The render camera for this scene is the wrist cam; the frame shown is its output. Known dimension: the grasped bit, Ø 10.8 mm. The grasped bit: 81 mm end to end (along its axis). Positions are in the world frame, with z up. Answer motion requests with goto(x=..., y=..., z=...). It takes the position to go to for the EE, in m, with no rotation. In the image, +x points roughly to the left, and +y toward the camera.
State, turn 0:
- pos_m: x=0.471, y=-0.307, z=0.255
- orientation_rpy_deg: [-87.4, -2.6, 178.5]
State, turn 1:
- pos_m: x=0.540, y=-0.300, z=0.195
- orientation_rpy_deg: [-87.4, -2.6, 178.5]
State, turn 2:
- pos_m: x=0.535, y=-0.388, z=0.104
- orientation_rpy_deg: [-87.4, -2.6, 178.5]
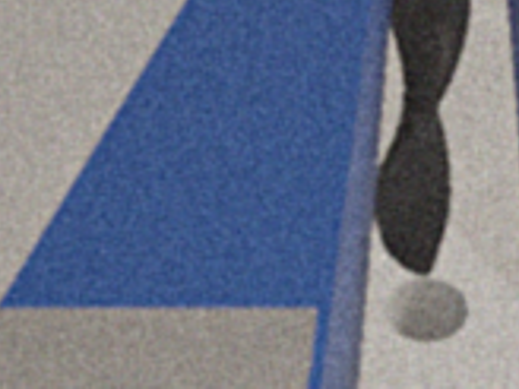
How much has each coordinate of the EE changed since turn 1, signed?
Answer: x=-0.005, y=-0.088, z=-0.091

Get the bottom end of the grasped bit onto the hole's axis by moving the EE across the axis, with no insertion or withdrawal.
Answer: goto(x=0.532, y=-0.390, z=0.104)

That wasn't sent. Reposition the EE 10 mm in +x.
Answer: goto(x=0.545, y=-0.388, z=0.104)
